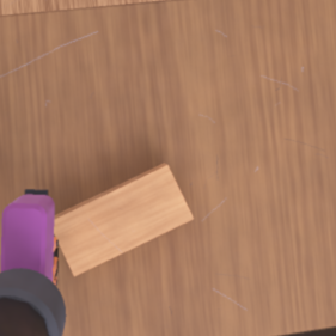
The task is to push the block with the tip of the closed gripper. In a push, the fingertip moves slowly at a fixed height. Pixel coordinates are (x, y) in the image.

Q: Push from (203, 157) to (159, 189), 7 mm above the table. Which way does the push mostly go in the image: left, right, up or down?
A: left

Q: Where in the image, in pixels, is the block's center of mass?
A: (121, 217)

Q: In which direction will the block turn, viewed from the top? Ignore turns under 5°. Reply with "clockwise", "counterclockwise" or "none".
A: none
